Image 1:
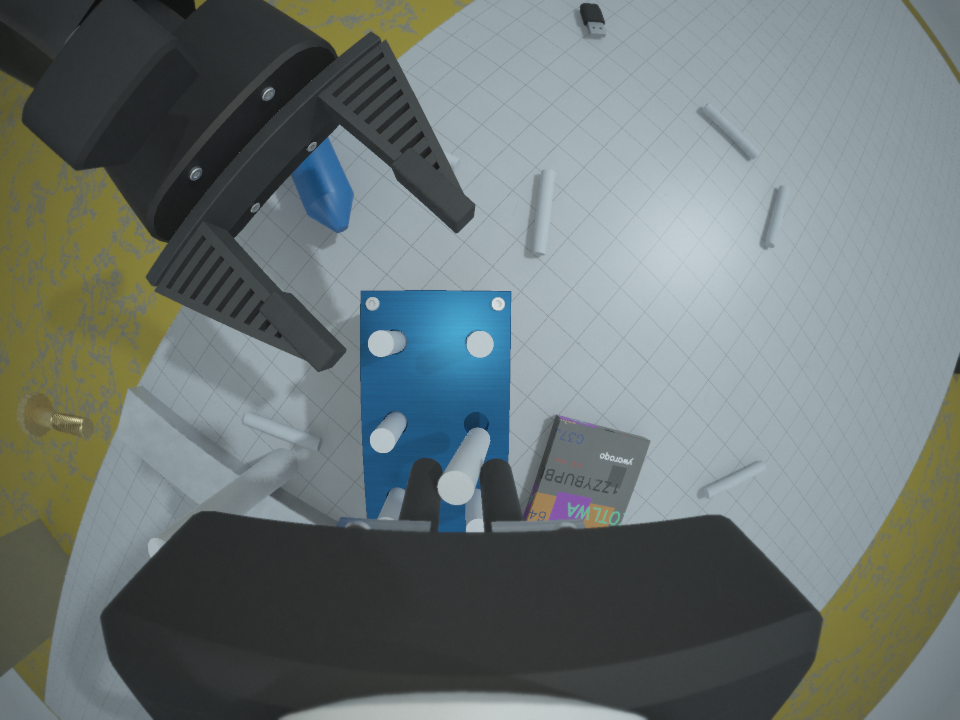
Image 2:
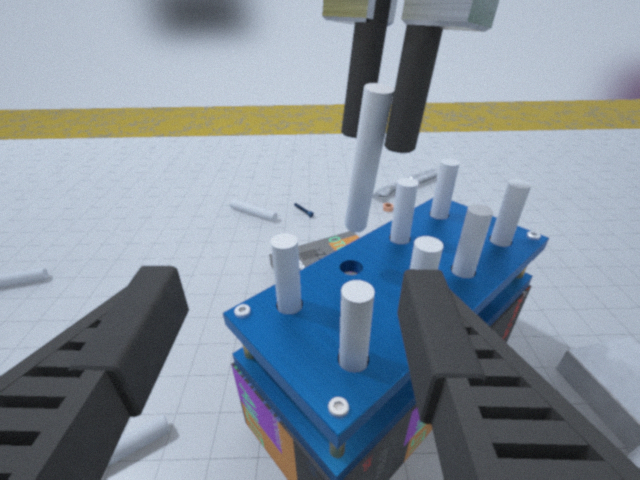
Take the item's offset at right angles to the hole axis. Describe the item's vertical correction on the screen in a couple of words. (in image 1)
Move it up
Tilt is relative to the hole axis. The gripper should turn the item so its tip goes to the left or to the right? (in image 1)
So the tip goes to the left.
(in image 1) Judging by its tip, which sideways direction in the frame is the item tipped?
Right
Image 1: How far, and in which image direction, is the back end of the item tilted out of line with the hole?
8.1° to the left
